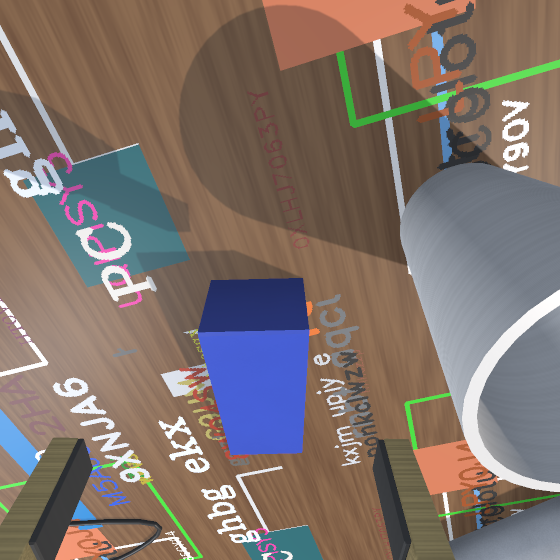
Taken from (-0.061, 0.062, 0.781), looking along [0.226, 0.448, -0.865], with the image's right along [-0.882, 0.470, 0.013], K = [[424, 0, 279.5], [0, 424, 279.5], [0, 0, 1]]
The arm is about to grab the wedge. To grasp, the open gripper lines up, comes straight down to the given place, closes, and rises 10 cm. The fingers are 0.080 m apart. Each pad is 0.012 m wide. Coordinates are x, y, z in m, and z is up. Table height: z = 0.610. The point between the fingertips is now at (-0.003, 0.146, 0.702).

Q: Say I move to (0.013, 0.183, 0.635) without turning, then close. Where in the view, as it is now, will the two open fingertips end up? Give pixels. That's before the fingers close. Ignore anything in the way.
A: (171, 384) and (343, 385)

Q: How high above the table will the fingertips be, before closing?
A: 0.025 m

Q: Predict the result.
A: It's held firmly, and lifts cleanly.

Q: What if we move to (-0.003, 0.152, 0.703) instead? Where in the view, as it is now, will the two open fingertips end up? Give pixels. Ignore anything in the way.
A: (102, 468) and (383, 469)

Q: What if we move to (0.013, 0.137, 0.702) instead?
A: (24, 452) and (312, 452)

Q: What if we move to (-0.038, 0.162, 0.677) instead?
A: (236, 379) and (476, 381)

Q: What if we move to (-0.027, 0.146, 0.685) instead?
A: (174, 376) and (437, 378)

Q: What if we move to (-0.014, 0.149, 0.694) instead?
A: (137, 421) and (408, 422)
